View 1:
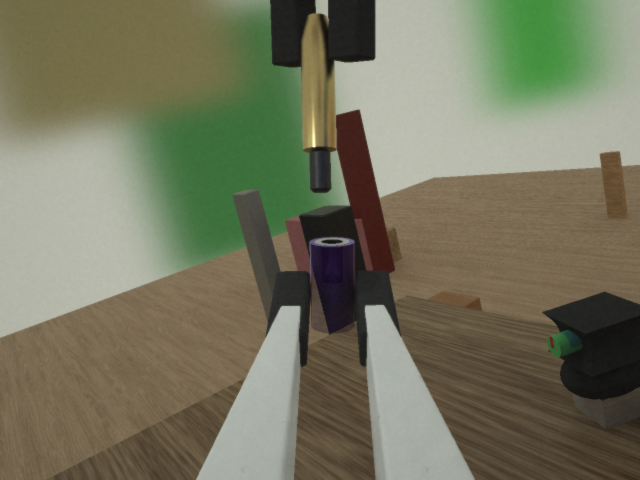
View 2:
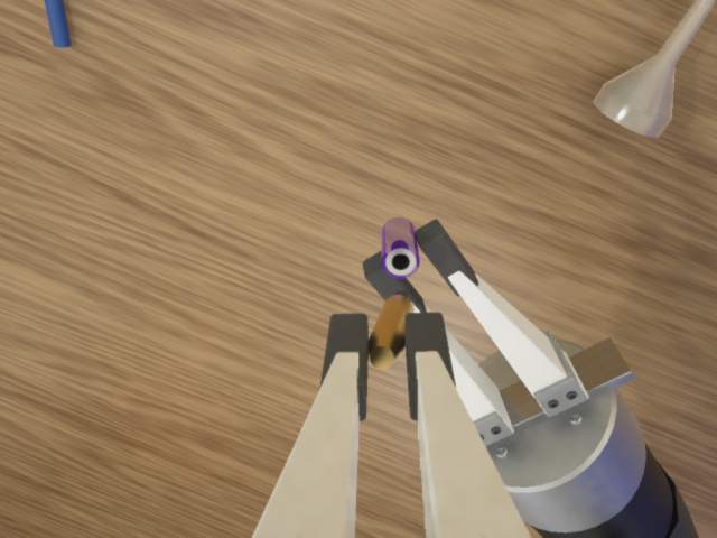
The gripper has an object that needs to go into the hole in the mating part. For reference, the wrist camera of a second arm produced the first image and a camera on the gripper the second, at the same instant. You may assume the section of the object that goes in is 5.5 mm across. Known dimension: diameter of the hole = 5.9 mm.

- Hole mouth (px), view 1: x=332, y=241
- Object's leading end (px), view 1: x=320, y=192
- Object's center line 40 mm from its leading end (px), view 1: x=317, y=39
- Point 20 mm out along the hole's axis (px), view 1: x=331, y=167
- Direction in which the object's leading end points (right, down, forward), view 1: [0.02, 1.00, -0.04]
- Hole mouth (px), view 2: x=400, y=262
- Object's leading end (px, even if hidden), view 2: x=402, y=297
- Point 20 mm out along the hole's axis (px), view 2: x=402, y=291
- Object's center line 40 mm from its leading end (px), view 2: x=384, y=348
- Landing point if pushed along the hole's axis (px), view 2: x=401, y=276
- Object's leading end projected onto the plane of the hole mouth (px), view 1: x=321, y=245

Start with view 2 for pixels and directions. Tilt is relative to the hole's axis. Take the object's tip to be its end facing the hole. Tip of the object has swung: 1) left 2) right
2

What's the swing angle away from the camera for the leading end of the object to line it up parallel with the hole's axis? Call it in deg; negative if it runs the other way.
-11.7

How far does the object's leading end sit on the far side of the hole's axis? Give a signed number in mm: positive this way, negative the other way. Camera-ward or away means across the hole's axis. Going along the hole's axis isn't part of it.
+5.3

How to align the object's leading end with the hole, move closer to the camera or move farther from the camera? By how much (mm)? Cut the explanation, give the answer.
Closer, 5.3 mm

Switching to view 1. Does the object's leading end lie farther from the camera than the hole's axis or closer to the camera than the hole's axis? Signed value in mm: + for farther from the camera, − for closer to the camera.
-4.6
